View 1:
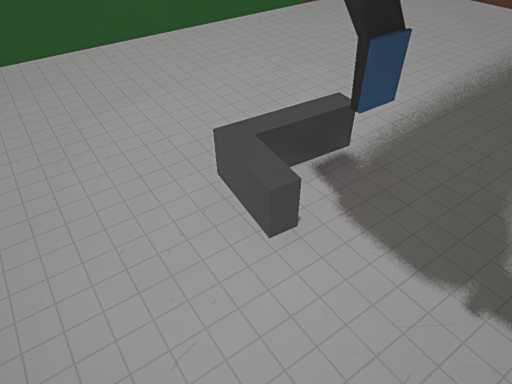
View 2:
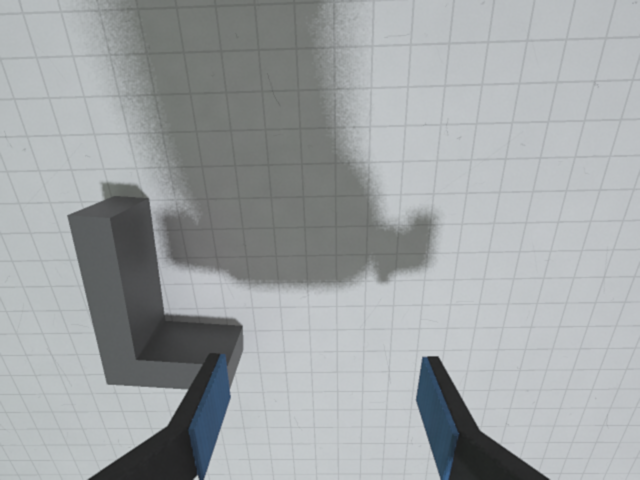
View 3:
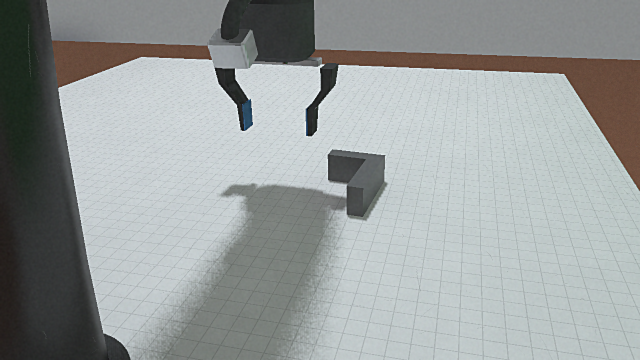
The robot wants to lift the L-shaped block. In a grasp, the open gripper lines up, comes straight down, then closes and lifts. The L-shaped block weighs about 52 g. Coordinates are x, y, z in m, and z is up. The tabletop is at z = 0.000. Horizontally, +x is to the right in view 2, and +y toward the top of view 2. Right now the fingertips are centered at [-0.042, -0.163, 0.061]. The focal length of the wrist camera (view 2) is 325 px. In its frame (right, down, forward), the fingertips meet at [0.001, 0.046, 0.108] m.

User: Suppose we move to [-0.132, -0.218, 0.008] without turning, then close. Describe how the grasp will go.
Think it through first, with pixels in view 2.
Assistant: Open fingertips: [101, 378] and [215, 380]
Their height above the table: 0.008 m
Way in: clear.
Between the pads: nothing. They close 0.006 m to the side of it.
Answer: The fingers miss it, and close on air.

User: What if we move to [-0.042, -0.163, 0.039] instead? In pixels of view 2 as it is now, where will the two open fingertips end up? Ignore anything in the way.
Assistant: [243, 334] and [403, 336]

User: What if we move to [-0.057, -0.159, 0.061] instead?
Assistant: [181, 367] and [373, 369]

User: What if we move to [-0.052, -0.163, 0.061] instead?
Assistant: [197, 375] and [386, 378]

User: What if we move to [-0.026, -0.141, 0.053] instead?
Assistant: [276, 308] and [469, 310]
